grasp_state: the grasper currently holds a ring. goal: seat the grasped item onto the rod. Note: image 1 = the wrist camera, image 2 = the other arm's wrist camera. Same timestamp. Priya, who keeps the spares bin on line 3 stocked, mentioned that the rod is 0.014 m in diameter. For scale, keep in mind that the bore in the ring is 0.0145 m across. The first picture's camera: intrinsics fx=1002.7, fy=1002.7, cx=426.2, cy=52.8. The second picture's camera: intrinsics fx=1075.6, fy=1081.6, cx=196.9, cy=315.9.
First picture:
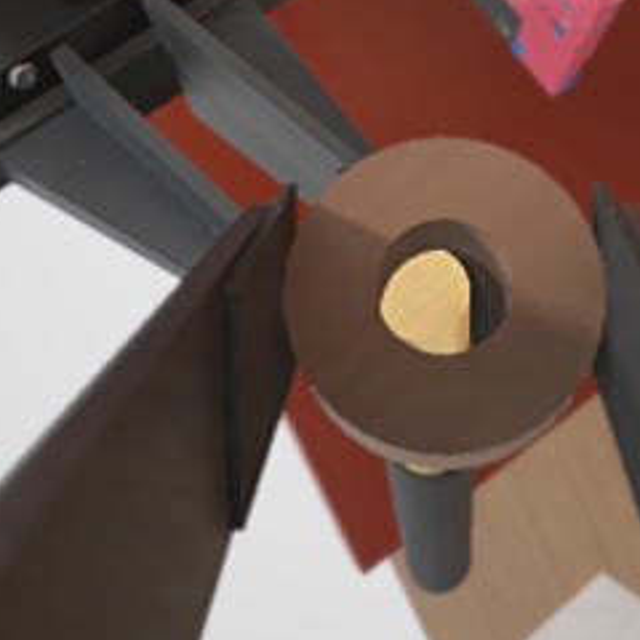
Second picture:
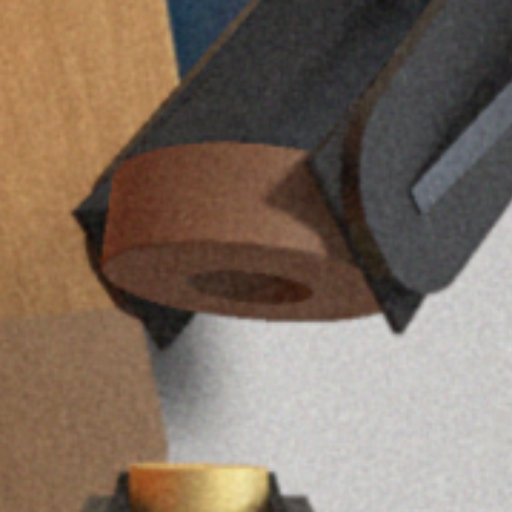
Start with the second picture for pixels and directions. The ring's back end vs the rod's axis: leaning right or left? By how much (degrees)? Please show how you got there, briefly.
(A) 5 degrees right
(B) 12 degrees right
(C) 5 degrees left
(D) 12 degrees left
Leading end at (249, 288)
10 mm back along its center line: (258, 204)
If it were straight, that would be at (250, 201)
The difference has a component of 8.1 px right
At about 8.69 px/mm, that's 8.1 / 8.69 = 0.9 mm
Its back end leans asin(0.9 / 10) = 5° that way, so its leading end points left
Final answer: A
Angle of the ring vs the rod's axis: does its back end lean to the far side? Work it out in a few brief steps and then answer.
Leading end at (249, 288)
10 mm back along its center line: (258, 204)
If it were straight, that would be at (250, 201)
The difference has a component of 2.1 px to the far side
At about 1.78 px/mm, that's 2.1 / 1.78 = 1.2 mm
Its back end leans asin(1.2 / 10) = 7° that way, so its leading end points to the near side
Final answer: yes
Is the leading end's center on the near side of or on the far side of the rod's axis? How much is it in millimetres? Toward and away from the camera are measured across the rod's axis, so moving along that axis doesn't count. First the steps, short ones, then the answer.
The second picture: leading end at (249, 288), rod at (199, 466)
The first picture: leading end at (444, 311), rod at (418, 290)
Let g be the gap along the axis, d the offset away from the second picture's camera, and s the offset to the right in the second picture
s ≈ 5.2 mm
In the second picture it looks 20.0 mm out along the axis: 1.0 g + 0.04 d = 20.0
In the first picture it looks -2.5 mm out along the axis: 0.42 g - 0.71 d - 0.56 s = -2.5
Solving: g = 19.6 mm, d = 11.0 mm
Final answer: 11.0 mm to the far side
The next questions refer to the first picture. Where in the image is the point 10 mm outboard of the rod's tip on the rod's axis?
(416, 257)
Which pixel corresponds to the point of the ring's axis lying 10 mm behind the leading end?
(444, 285)
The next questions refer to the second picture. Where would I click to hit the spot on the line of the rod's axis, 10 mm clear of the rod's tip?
(200, 367)
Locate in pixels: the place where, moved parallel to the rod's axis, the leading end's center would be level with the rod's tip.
(247, 462)
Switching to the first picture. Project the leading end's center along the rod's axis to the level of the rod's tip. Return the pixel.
(446, 374)
